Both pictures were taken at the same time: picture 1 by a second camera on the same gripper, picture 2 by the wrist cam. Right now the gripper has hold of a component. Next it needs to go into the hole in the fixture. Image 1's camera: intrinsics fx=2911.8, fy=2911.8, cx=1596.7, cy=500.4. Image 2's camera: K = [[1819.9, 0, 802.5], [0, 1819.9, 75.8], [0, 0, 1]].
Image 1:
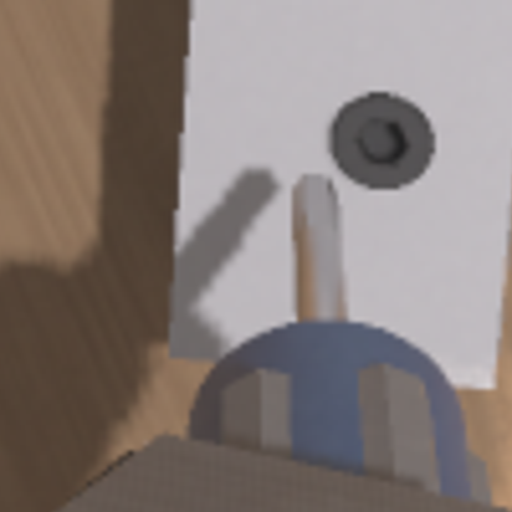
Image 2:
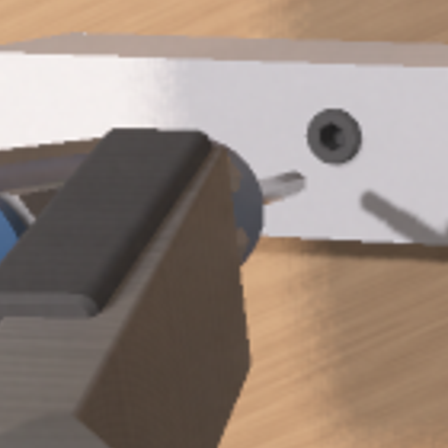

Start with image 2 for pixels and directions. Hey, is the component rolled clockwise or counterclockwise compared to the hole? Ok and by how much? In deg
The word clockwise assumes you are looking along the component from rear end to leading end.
Unclear from this view: probably between 4.0° clockwise and 25.0° counterclockwise. A closer look or another angle would help.
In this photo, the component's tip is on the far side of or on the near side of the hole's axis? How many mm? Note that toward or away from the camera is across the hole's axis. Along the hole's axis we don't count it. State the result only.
near side, 0.2 mm
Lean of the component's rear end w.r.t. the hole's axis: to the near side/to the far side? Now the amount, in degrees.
near side, 12.3°
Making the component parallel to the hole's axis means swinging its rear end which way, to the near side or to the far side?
far side
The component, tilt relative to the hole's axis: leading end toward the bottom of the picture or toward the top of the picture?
down
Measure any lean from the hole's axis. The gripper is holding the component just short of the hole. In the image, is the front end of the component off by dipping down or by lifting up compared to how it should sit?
down
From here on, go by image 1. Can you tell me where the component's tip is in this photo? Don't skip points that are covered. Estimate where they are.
[314, 191]
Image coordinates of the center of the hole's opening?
[381, 143]
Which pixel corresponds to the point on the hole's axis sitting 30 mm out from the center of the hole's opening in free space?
[349, 218]
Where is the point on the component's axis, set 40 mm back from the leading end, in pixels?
[329, 438]
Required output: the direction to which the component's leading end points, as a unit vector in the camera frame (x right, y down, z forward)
[-0.38, -0.46, 0.81]
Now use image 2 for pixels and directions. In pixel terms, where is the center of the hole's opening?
[331, 137]
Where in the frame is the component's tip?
[295, 183]
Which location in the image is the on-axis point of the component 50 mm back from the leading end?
[152, 220]
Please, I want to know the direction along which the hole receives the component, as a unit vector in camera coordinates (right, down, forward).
[0.18, -0.12, 0.98]
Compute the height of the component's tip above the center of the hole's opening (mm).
13.8 mm
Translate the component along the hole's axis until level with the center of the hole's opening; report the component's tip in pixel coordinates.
[343, 164]
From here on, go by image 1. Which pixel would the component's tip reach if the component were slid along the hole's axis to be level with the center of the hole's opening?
[331, 158]
